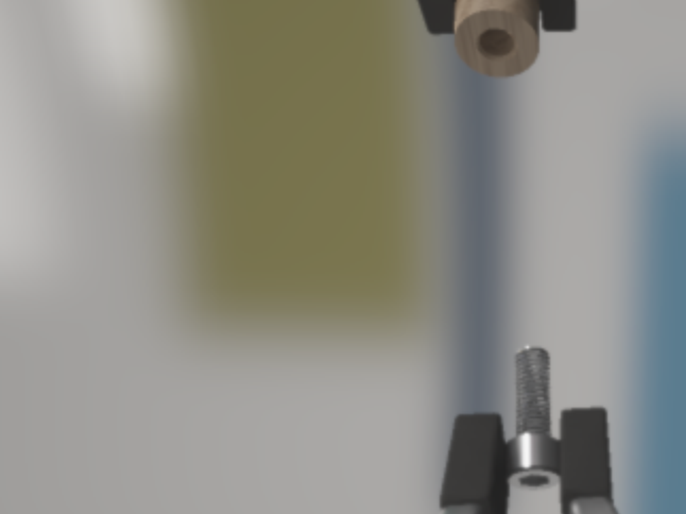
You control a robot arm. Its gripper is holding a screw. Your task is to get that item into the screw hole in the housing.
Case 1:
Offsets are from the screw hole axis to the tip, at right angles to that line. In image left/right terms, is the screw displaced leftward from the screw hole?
No

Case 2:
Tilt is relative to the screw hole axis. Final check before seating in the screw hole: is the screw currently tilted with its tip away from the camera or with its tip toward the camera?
It is tilted with its tip 5° away from the camera.

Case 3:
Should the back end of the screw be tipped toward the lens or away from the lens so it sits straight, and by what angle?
Away from the lens, 5°
